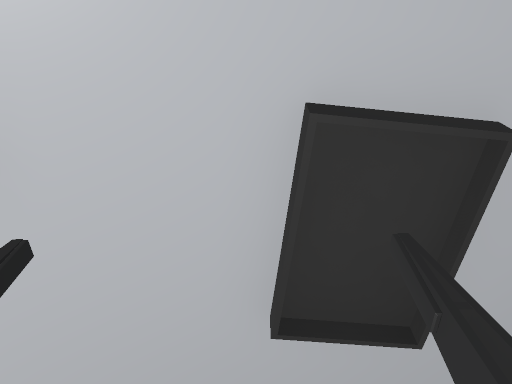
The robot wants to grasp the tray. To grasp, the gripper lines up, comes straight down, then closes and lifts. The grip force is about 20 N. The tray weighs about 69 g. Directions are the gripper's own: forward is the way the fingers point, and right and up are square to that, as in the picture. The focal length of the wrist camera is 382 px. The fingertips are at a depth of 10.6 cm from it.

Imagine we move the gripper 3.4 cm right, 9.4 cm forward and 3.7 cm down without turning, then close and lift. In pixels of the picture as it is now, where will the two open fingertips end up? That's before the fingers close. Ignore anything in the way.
(203, 195) and (388, 192)

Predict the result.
It's held firmly, and lifts cleanly.

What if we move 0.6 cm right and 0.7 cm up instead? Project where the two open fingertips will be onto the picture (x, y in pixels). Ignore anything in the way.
(44, 226) and (414, 220)

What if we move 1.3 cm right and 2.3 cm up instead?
(55, 173) and (453, 166)

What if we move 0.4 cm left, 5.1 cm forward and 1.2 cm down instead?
(95, 196) and (337, 192)

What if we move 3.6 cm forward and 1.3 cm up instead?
(73, 154) and (363, 149)
